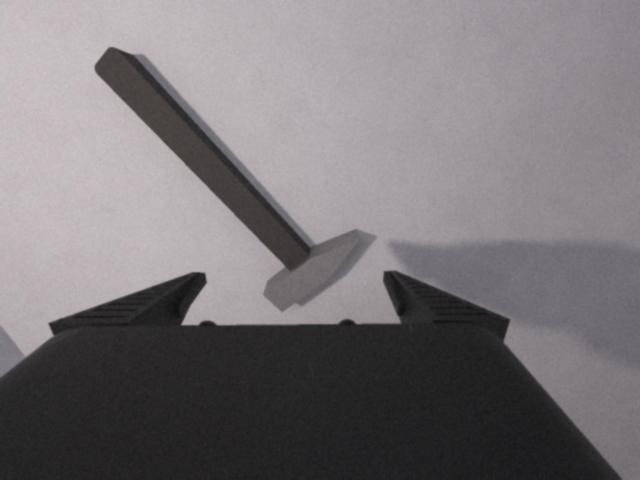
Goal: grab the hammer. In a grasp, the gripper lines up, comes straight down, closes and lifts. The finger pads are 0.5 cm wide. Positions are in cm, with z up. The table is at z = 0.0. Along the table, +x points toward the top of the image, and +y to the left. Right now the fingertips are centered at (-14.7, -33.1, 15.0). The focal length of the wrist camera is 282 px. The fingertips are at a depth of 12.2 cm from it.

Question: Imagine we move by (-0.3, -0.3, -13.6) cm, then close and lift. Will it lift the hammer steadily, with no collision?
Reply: No

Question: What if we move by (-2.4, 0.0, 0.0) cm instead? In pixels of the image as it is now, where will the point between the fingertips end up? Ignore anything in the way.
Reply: (296, 322)

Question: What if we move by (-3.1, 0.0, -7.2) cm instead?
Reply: (303, 264)

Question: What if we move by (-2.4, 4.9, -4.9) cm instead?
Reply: (222, 272)

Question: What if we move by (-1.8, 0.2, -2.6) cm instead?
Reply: (296, 282)
